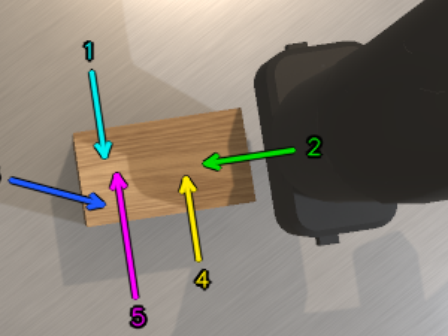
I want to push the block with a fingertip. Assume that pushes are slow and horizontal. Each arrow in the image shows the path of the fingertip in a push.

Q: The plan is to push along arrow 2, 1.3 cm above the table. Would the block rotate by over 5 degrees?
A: No.
